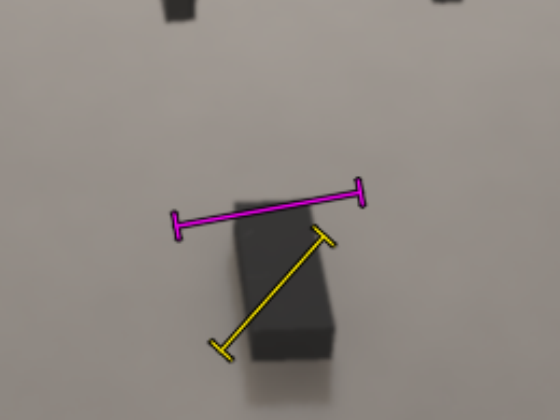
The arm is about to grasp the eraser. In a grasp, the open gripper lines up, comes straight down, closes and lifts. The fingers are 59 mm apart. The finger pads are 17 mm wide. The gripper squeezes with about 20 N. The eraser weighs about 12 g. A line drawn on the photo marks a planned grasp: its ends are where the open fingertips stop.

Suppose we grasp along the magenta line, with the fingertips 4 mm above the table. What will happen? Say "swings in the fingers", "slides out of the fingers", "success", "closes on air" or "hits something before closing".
slides out of the fingers
